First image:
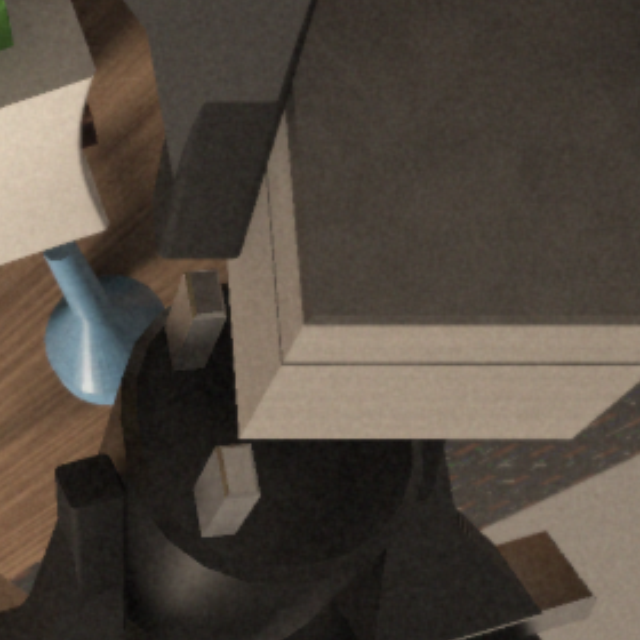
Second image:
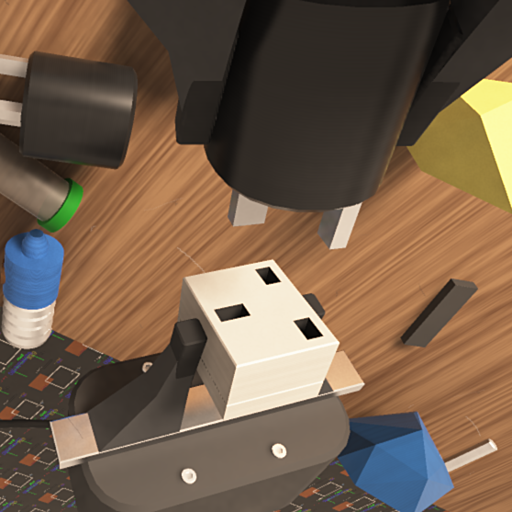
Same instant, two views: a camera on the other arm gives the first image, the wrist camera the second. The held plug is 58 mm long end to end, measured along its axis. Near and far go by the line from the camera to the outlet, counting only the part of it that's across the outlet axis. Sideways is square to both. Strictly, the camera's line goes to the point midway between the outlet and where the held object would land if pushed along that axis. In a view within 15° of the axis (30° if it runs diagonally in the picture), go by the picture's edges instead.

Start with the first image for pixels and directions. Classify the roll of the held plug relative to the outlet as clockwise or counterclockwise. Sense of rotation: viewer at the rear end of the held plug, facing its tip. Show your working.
Across its tip, its midline runs from [204, 380] to [403, 360]
Matched to the outlet, that would run from [203, 370] to [405, 370]
So it's rolled about 6° clockwise
Answer: clockwise
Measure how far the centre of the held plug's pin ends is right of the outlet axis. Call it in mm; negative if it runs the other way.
-1.4
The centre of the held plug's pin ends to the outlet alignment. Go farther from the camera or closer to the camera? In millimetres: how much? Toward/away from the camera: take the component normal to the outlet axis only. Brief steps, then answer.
The first image: tip at [304, 370], outlet at [385, 265]
The second image: tip at [274, 218], outlet at [256, 307]
Let g be the gap along the axis, d the offset away from the first image's camera, and s the offset to the right in the first image
s ≈ -1.4 mm
In the first image it looks 14.2 mm out along the axis: 0.54 g - 0.84 d - 0.01 s = 14.2
In the second image it looks 22.4 mm out along the axis: 0.73 g + 0.23 d - 0.64 s = 22.4
Solving: g = 28.9 mm, d = 1.7 mm
Answer: 1.7 mm closer
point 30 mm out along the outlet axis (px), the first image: [305, 392]
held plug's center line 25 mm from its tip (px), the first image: [256, 449]
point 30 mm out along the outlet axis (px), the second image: [278, 220]
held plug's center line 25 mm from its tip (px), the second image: [296, 126]
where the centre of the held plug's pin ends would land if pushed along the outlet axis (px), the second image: [253, 301]
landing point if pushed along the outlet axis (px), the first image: [381, 244]
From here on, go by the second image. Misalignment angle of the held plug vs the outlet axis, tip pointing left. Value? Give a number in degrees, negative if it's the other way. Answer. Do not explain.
0
